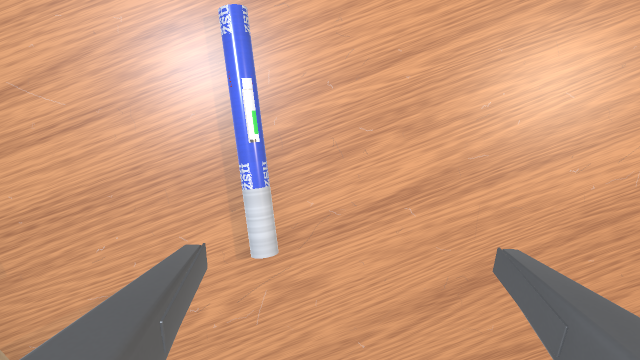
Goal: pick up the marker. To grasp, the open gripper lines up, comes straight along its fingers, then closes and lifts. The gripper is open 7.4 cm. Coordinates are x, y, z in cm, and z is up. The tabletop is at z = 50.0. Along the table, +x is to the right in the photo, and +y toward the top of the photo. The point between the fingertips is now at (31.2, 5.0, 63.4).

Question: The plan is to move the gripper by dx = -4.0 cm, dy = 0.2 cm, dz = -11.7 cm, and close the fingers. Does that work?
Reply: No

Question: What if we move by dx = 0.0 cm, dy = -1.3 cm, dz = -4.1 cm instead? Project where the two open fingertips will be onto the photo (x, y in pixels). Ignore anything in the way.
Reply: (239, 257) and (441, 260)

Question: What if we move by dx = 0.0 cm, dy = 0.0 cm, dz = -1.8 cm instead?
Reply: (223, 237) and (466, 241)

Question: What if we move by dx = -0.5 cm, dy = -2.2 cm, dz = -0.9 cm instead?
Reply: (201, 323) and (461, 326)

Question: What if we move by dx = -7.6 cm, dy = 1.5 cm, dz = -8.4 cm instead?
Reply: (92, 172) and (251, 175)

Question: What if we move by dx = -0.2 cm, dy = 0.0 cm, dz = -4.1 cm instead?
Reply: (232, 222) and (436, 225)

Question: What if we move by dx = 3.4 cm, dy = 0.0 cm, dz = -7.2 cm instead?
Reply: (329, 208) and (495, 210)

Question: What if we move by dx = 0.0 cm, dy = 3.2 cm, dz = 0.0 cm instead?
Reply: (203, 128) and (500, 134)

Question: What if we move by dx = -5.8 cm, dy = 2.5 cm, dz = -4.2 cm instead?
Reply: (74, 153) and (282, 157)
